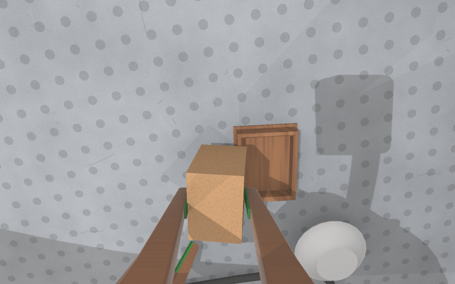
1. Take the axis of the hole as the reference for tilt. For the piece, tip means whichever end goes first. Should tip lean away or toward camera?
toward

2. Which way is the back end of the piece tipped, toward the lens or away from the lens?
Toward the lens

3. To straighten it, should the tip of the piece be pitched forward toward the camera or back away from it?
The tip should be pitched forward toward the camera.

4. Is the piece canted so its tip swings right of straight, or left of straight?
Right

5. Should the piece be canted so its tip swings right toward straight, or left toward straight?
Left

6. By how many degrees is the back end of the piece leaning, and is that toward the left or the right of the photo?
7°, toward the left.

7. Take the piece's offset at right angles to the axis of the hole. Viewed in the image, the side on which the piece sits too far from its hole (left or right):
Left

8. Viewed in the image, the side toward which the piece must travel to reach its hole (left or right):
Right

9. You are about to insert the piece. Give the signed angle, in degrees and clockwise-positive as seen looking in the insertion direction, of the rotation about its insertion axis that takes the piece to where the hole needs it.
-3°

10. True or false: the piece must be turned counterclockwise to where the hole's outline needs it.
True

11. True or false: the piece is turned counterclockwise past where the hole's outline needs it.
False
